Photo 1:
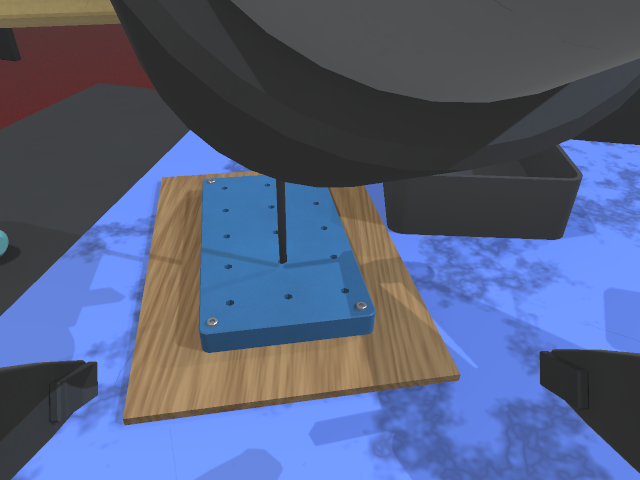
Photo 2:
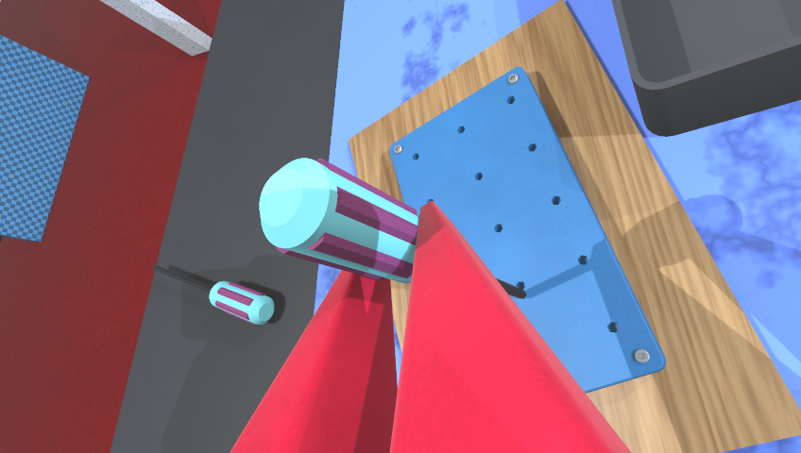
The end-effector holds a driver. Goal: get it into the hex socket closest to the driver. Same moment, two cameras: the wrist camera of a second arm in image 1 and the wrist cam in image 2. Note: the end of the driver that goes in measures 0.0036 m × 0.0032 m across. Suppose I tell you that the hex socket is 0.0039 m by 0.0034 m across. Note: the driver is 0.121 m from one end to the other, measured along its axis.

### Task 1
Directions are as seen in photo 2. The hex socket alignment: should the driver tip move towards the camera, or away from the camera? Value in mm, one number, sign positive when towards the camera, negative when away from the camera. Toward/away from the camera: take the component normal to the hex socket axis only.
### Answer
-3
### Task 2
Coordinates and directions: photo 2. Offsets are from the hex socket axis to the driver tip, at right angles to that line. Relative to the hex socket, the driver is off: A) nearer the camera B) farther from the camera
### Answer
A
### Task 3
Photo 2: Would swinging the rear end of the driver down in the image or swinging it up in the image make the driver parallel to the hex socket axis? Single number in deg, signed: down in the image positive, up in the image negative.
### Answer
0
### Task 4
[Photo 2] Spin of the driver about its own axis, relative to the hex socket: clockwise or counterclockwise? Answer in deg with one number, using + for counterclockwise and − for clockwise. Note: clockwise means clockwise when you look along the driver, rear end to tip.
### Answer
4
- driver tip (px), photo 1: [283, 261]
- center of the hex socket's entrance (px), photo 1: [281, 261]
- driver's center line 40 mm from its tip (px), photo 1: [280, 184]
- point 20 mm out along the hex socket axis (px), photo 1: [280, 225]
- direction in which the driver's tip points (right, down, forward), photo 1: [-0.01, 0.83, 0.56]
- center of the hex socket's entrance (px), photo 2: [520, 286]
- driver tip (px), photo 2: [522, 294]
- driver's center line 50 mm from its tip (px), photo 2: [464, 271]
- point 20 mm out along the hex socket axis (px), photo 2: [501, 277]
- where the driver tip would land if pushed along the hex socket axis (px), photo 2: [524, 295]
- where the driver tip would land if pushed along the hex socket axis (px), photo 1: [283, 266]
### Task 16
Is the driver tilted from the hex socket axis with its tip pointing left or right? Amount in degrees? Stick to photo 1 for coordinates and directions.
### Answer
0°
